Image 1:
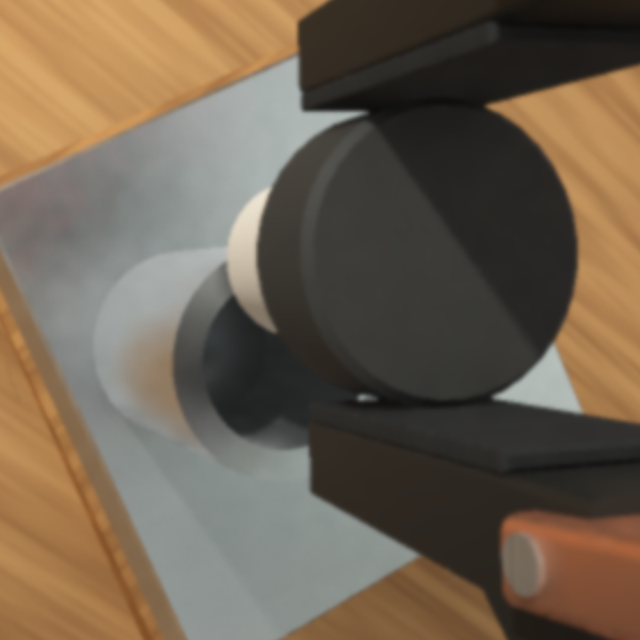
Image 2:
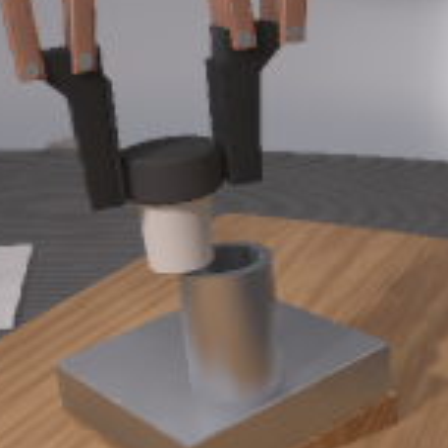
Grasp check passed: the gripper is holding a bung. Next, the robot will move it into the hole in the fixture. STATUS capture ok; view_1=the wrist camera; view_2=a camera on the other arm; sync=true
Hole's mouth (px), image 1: (286, 361)
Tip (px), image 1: (300, 259)
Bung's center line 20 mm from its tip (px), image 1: (370, 256)
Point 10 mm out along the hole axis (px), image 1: (317, 367)
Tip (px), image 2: (181, 261)
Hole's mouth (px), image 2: (223, 258)
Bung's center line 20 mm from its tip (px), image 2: (174, 201)
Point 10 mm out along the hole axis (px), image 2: (220, 229)
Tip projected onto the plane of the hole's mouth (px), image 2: (181, 264)
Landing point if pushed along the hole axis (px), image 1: (296, 259)
